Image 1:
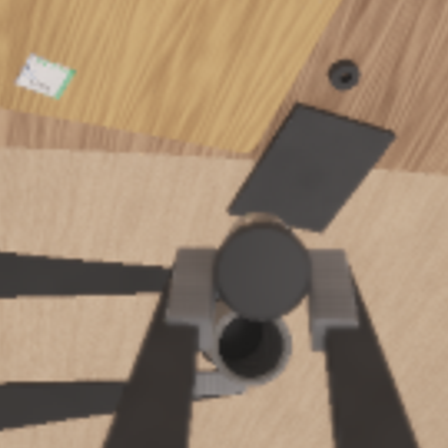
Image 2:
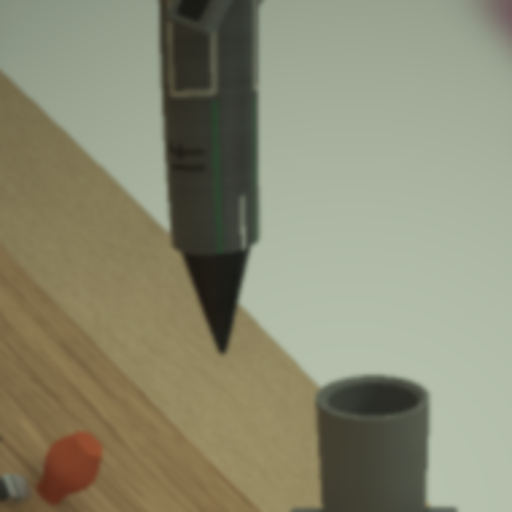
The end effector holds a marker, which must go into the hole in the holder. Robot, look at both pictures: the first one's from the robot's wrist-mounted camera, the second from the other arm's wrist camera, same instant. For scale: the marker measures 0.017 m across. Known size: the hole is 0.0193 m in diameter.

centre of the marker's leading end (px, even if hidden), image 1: (258, 239)
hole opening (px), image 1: (251, 346)
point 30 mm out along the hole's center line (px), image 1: (269, 361)
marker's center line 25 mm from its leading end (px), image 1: (259, 246)
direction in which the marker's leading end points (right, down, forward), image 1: [0.03, -0.11, 0.99]
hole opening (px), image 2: (372, 395)
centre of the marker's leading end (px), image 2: (222, 352)
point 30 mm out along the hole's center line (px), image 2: (370, 254)
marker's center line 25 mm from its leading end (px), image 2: (215, 239)
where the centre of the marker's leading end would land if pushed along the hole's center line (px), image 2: (228, 397)
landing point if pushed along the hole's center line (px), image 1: (253, 240)
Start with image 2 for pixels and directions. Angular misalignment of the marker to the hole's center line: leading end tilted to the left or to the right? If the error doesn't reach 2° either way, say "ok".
left
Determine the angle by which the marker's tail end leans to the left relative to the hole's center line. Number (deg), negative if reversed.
-3
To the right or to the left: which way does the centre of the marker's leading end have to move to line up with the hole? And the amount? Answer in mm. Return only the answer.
31 mm right
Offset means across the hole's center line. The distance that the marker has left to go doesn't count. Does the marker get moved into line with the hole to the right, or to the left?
right
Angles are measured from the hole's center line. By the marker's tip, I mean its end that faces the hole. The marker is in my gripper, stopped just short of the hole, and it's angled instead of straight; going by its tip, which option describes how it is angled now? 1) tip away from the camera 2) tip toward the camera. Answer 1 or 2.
1
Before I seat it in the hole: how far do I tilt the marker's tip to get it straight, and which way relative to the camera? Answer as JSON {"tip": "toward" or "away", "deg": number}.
{"tip": "toward", "deg": 9}
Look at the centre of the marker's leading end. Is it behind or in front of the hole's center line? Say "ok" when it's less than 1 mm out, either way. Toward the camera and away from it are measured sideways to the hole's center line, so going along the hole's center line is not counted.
behind
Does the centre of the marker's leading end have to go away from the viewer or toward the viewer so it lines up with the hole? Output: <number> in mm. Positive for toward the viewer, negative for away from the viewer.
4
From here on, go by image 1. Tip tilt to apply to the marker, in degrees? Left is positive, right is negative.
+9°
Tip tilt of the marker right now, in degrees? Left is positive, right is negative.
-9°
